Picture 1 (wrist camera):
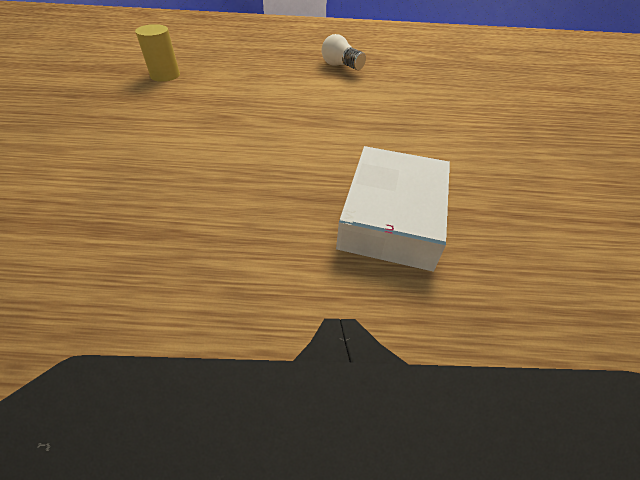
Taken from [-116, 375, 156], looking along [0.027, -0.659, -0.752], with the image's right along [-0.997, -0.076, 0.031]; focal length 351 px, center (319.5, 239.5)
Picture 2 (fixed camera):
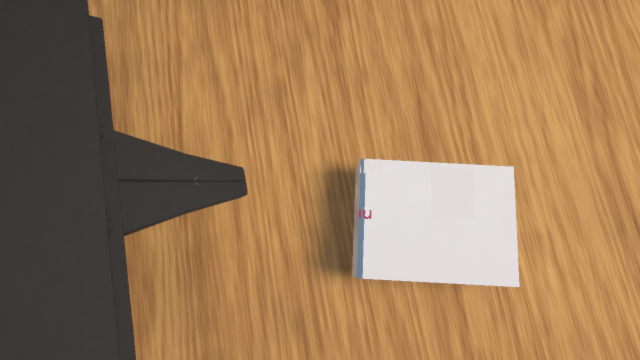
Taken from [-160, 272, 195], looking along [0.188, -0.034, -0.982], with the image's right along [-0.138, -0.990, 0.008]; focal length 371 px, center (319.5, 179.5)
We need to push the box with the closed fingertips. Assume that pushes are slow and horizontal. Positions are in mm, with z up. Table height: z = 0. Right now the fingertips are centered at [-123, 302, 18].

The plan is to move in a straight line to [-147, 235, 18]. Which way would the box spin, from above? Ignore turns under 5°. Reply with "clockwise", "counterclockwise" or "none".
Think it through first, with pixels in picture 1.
The push goes from [339, 324] to [387, 217].
In picture 1, it goes mostly up.
The center of mass is at [395, 203]. Projected to the push's height, it's at [398, 194].
The push's line passes through the center of mass.
Pushing up, through the center of mass, slides it with almost no turn.
Answer: none

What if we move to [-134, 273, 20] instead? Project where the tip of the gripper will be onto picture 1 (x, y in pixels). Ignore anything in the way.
[364, 269]

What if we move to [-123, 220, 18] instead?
[345, 197]
